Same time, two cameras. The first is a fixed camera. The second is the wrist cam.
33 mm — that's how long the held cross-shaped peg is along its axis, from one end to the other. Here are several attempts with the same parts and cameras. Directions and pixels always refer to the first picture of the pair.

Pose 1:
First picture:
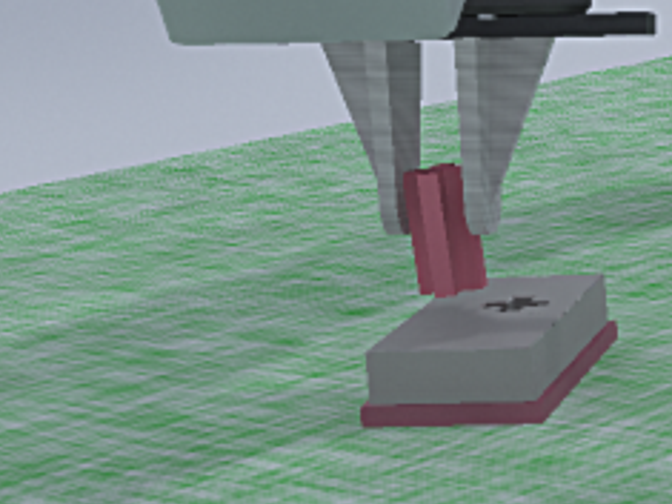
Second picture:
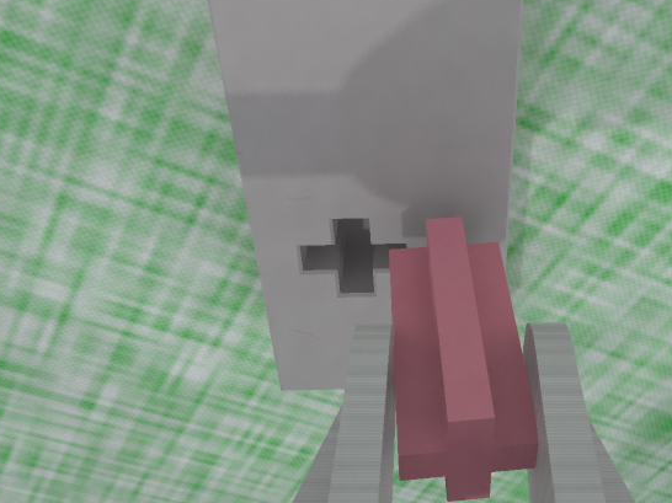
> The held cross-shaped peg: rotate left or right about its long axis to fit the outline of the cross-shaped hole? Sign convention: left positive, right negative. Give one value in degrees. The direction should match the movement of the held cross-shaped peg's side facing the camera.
0

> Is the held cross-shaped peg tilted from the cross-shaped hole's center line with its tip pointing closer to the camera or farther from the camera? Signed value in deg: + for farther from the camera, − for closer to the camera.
-1

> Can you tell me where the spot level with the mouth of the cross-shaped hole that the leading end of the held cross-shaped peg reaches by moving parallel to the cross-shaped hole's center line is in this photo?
[455, 309]

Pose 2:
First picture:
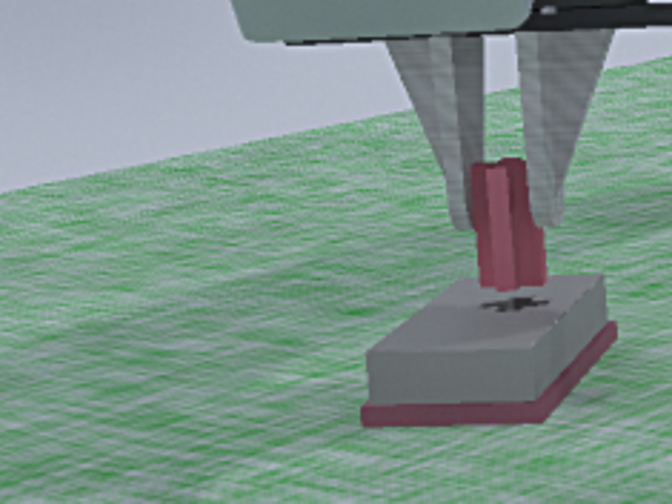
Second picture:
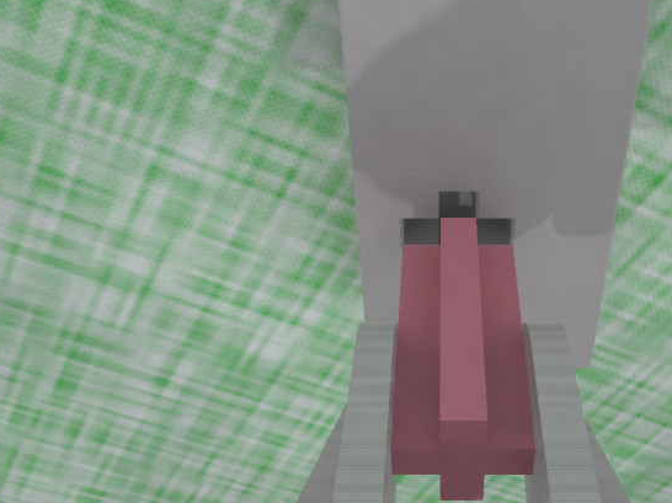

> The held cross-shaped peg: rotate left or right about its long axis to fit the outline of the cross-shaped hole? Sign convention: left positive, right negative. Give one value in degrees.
0

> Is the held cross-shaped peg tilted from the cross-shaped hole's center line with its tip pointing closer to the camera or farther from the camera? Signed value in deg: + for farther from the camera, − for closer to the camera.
0

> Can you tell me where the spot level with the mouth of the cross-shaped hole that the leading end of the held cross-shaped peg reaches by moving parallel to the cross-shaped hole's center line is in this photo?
[515, 303]

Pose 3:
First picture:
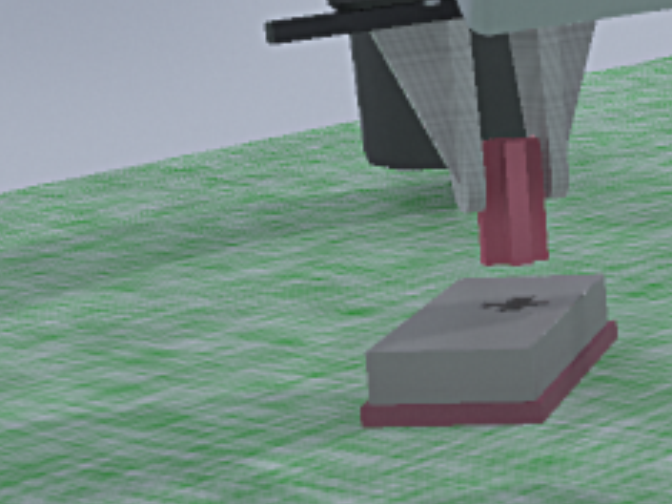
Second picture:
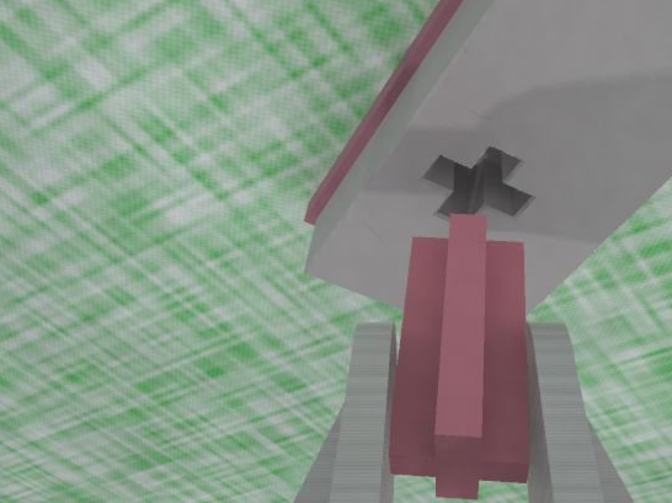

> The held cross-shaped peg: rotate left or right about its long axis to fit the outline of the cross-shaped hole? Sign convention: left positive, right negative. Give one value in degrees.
29

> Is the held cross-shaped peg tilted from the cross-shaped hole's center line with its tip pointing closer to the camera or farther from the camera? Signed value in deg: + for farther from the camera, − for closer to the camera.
-3

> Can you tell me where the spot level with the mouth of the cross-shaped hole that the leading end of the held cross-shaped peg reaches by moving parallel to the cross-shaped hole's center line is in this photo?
[518, 300]

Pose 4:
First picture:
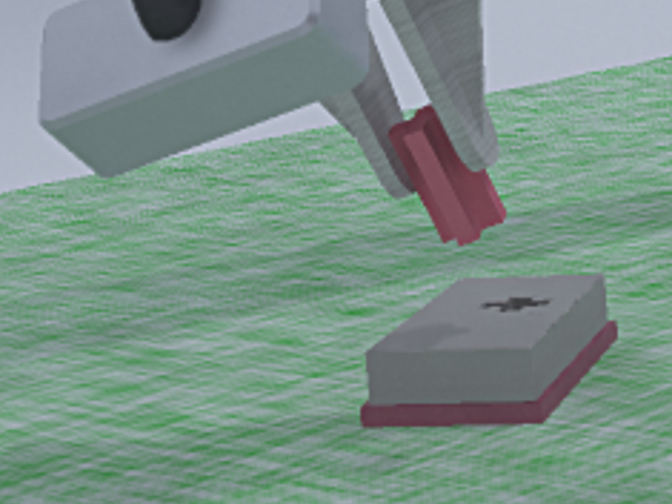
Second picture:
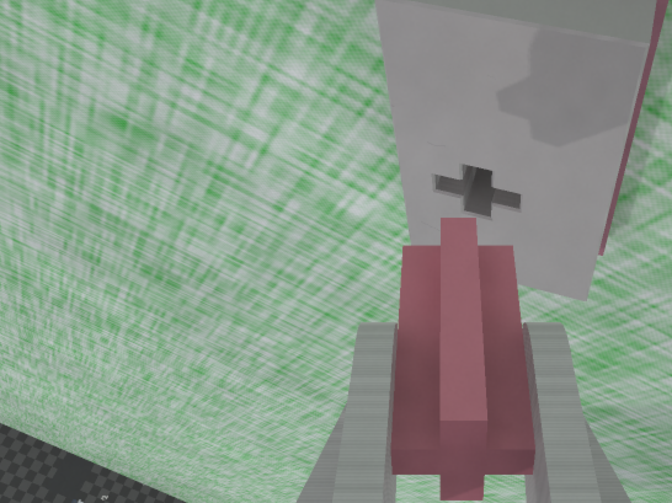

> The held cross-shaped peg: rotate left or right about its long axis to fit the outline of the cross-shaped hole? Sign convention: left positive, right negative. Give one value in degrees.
0

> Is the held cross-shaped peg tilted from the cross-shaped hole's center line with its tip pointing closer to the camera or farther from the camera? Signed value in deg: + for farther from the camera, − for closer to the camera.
12

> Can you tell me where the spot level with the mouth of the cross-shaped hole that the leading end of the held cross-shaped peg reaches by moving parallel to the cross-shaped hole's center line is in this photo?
[483, 321]

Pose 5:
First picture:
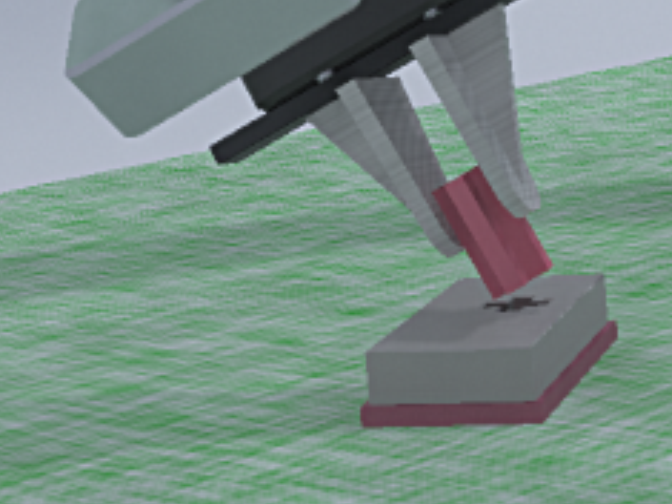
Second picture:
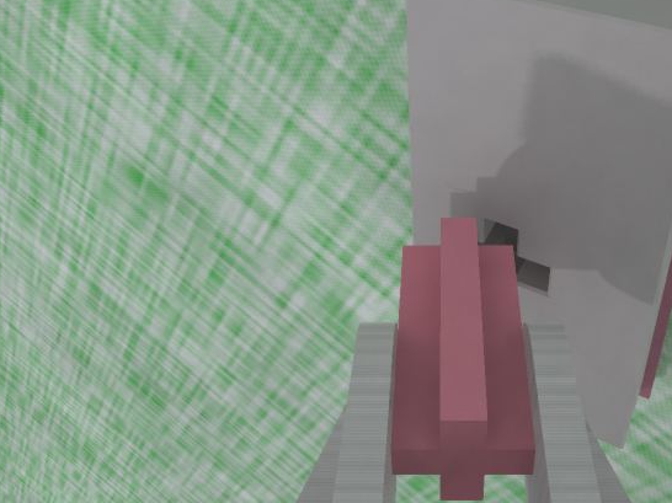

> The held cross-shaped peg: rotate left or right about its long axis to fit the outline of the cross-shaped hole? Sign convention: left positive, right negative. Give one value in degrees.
0

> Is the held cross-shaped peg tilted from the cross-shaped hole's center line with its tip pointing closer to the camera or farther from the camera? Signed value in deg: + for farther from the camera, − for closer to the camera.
-7

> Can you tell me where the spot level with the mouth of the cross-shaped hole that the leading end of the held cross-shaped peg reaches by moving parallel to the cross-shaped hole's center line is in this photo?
[526, 308]

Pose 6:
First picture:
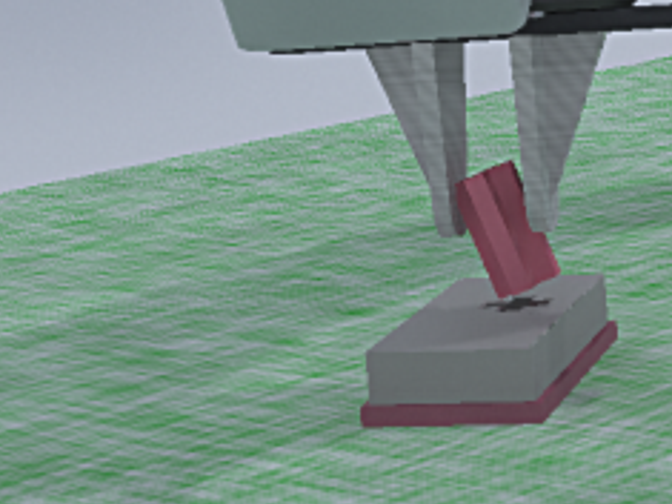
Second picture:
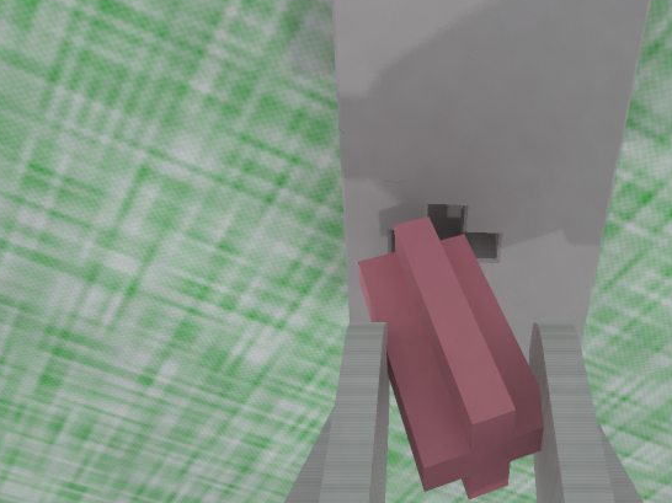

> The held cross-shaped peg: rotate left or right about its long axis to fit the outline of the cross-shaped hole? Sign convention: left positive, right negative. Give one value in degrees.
2

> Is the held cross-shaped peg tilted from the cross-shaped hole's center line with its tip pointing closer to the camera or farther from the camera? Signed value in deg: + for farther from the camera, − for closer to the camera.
-6

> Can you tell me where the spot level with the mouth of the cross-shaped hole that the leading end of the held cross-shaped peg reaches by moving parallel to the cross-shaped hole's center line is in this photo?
[531, 304]
